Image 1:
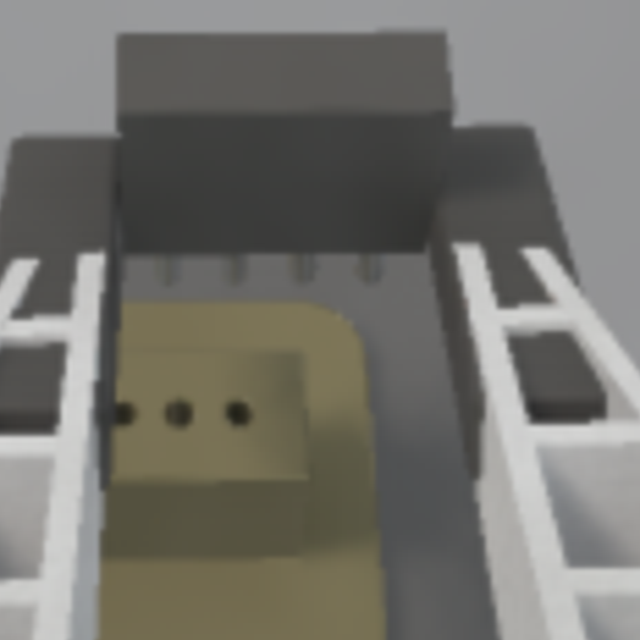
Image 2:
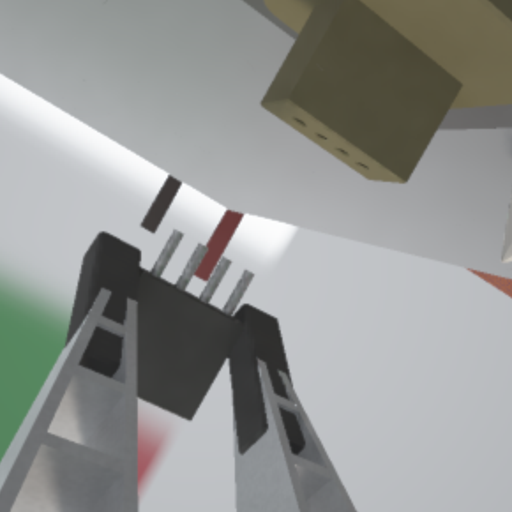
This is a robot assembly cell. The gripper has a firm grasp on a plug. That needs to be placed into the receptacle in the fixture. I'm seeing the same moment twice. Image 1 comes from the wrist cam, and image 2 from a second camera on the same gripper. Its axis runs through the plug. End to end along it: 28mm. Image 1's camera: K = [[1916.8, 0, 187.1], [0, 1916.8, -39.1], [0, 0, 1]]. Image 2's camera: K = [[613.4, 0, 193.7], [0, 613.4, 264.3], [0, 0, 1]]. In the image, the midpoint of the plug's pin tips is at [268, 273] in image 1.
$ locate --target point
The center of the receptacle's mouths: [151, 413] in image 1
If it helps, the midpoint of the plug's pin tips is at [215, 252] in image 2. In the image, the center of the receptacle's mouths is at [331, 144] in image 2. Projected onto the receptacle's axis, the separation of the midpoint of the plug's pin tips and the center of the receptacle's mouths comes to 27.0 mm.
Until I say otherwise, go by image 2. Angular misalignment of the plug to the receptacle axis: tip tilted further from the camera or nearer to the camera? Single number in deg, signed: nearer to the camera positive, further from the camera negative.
0
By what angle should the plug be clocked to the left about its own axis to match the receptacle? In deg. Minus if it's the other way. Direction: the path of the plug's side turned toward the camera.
0
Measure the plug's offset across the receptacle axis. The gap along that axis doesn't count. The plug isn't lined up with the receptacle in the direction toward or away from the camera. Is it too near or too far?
Too near
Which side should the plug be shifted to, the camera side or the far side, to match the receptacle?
The far side, 4 mm.
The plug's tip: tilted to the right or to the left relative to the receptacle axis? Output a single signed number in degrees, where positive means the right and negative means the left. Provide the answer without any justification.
0
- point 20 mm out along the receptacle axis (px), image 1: [147, 312]
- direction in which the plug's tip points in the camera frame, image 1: [0.00, 0.59, 0.81]
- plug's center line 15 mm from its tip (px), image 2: [173, 326]
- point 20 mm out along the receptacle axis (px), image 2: [276, 241]
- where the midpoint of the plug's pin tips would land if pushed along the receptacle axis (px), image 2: [292, 116]
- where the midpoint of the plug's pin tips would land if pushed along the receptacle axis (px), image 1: [257, 414]
